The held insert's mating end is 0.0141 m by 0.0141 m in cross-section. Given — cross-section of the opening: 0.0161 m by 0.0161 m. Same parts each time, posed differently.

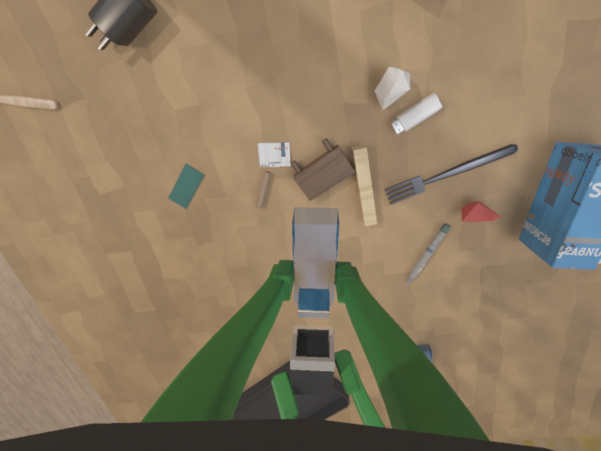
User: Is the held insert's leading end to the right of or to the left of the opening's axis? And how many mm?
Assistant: 0.0 mm

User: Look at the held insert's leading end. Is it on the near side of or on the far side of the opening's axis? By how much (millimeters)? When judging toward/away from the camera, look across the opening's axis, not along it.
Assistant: 0.0 mm

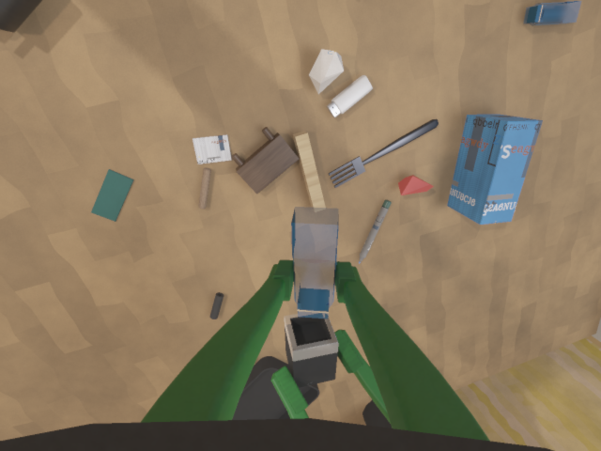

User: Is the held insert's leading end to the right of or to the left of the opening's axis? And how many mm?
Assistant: 1.6 mm right

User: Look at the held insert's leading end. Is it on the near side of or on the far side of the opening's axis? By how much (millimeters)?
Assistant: 1.9 mm to the far side

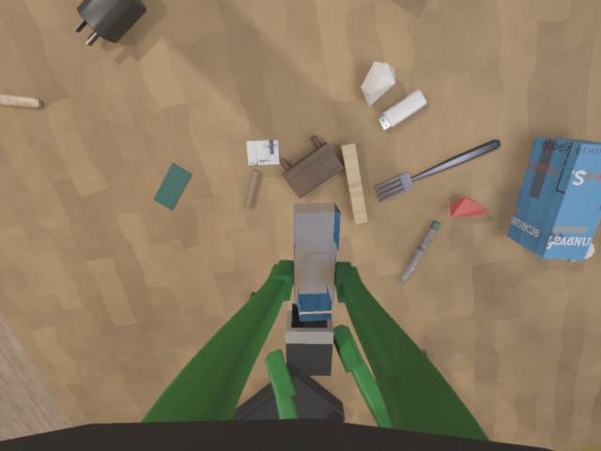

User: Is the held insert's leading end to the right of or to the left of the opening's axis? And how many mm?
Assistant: 2.1 mm right

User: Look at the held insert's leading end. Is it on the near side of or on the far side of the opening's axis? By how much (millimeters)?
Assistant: 4.6 mm to the near side

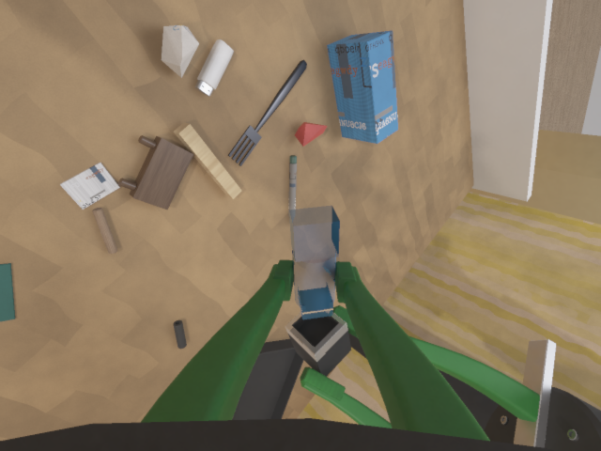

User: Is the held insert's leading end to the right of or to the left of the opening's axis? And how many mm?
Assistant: 2.3 mm right

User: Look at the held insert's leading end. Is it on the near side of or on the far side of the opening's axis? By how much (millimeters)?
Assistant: 1.8 mm to the far side

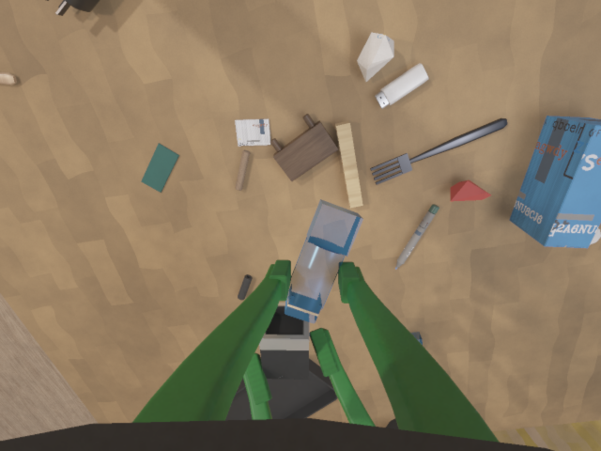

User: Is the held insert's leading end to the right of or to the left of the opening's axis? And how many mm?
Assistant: 6.4 mm right

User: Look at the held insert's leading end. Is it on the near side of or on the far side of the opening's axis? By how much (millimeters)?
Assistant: 0.4 mm to the near side

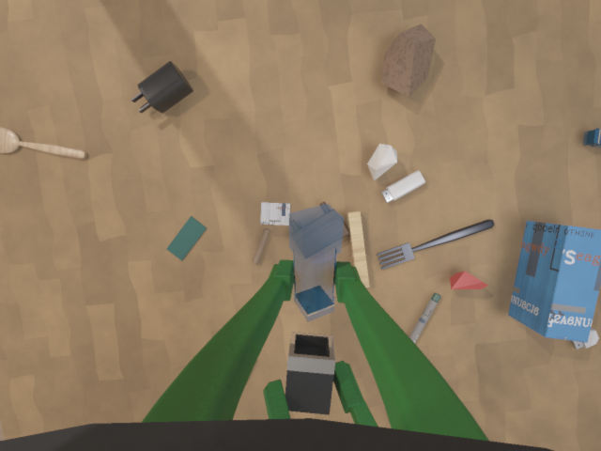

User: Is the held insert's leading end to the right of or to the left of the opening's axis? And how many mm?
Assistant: 0.8 mm left

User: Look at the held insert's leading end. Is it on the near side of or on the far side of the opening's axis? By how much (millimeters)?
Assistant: 2.1 mm to the near side

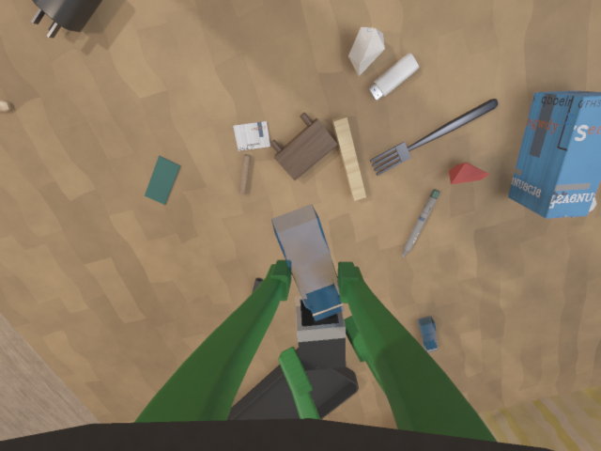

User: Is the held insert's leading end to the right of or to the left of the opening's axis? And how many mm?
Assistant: 3.7 mm right

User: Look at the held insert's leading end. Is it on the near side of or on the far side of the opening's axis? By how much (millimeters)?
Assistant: 0.7 mm to the far side

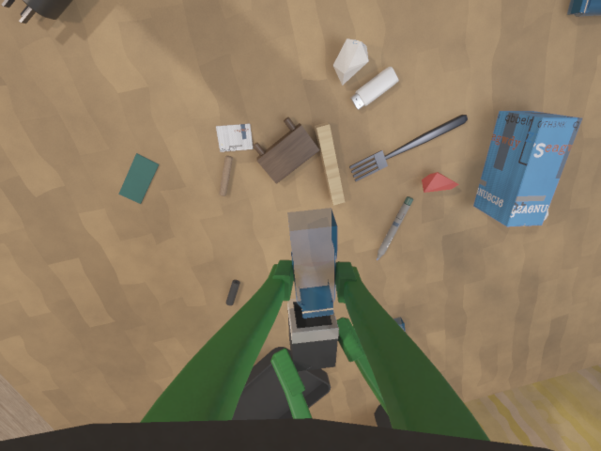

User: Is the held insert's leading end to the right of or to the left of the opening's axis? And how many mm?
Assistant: 2.0 mm right

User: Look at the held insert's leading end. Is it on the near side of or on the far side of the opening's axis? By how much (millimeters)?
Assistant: 0.8 mm to the near side
